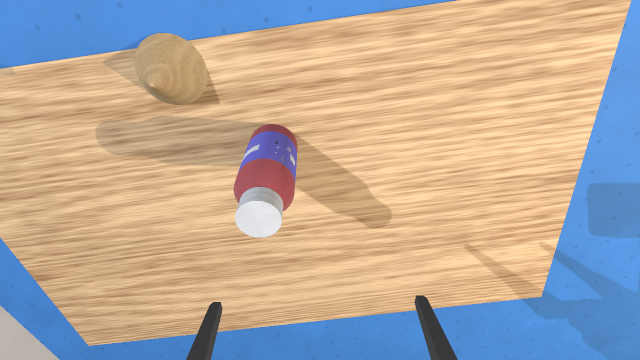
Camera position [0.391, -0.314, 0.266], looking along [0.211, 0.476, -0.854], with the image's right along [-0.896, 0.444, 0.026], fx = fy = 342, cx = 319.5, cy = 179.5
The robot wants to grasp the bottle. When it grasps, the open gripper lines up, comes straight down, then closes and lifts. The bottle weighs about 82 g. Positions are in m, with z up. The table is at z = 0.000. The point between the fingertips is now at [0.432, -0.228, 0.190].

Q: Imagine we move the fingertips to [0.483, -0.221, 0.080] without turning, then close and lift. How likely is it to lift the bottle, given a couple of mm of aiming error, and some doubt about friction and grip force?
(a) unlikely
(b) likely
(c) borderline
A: c

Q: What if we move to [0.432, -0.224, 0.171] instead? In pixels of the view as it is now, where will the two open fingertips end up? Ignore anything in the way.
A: [238, 270] and [405, 265]

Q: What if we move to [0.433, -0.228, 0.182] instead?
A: [223, 289] and [406, 283]

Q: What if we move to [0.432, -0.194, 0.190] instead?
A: [274, 358] and [443, 352]
